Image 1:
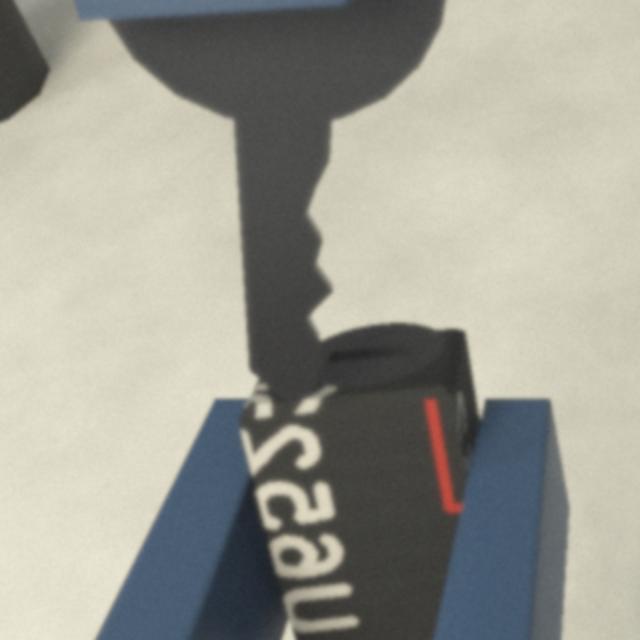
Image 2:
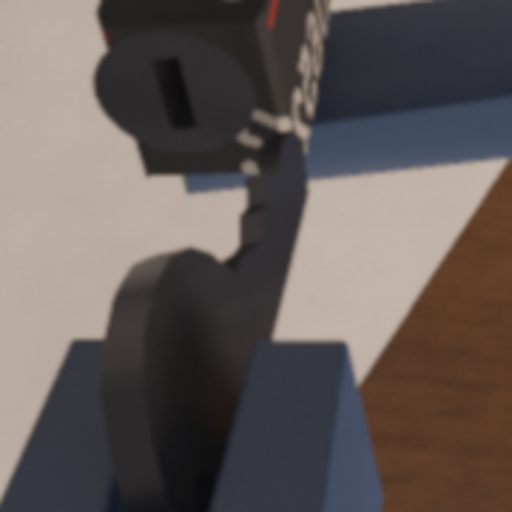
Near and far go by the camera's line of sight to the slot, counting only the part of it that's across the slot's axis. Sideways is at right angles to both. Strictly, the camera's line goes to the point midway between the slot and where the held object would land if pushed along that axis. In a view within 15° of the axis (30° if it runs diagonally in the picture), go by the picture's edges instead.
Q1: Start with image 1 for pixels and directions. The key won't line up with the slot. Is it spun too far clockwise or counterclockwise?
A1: It's spun 13° too far counterclockwise.
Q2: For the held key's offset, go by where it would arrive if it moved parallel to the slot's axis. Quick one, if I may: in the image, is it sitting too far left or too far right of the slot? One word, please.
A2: left
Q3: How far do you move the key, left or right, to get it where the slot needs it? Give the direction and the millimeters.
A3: 6.9 mm right
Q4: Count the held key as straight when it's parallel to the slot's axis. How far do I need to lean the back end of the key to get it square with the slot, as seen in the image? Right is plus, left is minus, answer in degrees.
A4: -9°
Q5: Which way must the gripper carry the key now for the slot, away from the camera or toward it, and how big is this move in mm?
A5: Away from the camera, 7.3 mm.
